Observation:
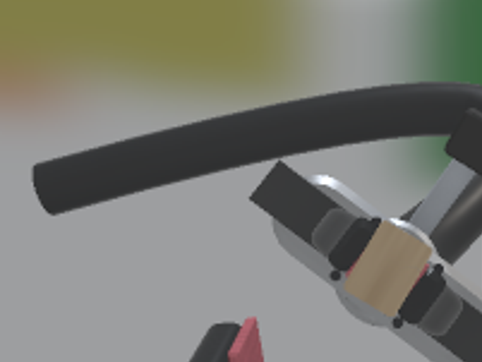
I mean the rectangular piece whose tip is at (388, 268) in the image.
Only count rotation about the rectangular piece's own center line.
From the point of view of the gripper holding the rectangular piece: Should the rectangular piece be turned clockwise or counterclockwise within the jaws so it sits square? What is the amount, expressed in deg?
counterclockwise, 6.2 deg

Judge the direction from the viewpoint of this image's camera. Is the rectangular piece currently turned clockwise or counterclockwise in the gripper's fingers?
counterclockwise

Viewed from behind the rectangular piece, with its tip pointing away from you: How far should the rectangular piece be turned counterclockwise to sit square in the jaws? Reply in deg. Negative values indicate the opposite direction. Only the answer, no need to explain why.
+6.2

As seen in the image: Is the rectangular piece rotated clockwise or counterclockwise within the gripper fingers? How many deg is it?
counterclockwise, 6.2 deg
